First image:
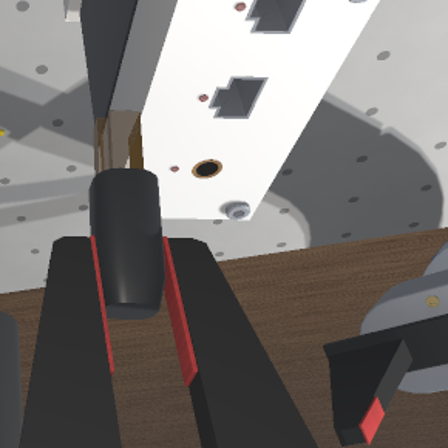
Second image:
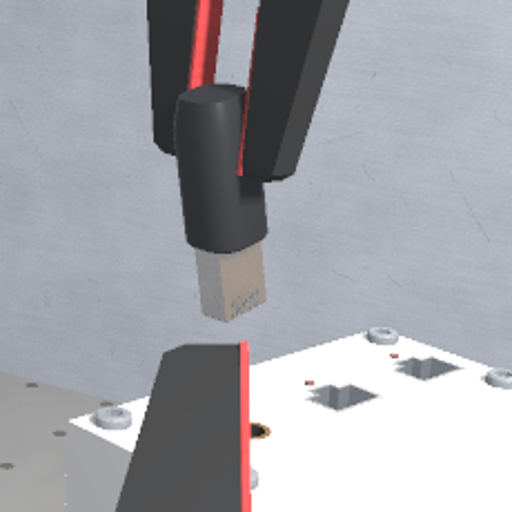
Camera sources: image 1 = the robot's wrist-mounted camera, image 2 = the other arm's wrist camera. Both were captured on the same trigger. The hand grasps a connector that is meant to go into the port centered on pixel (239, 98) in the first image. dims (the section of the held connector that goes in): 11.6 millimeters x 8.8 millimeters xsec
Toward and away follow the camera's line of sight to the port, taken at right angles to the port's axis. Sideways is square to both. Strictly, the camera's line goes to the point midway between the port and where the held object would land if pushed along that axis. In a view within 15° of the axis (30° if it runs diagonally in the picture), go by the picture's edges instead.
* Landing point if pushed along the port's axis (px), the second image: (231, 352)
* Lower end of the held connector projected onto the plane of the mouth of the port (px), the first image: (114, 95)

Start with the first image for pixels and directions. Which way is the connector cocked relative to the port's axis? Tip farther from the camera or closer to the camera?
Closer

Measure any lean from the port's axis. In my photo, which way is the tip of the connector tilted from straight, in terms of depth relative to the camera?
Toward the camera
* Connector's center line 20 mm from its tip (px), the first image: (123, 203)

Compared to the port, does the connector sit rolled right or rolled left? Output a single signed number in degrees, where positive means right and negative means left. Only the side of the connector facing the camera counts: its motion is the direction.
0
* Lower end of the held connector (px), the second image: (234, 308)
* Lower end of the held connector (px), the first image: (119, 123)
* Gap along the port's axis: 0.92 cm
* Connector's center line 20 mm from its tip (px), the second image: (224, 214)
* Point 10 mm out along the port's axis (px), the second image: (349, 347)
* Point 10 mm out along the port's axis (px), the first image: (249, 129)
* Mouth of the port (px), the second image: (344, 397)

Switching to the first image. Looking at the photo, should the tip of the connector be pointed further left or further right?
It should be pointed further left.

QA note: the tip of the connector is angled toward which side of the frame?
Right

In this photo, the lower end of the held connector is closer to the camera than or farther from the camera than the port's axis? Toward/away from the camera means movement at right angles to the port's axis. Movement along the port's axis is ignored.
Closer

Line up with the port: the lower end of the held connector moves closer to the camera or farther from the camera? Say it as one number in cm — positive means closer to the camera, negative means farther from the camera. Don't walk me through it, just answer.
-1.20

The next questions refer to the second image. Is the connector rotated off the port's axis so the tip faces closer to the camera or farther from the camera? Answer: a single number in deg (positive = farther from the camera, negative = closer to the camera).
8

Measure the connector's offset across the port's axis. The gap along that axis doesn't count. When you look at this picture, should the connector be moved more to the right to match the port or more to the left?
right

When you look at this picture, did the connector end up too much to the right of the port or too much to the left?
left
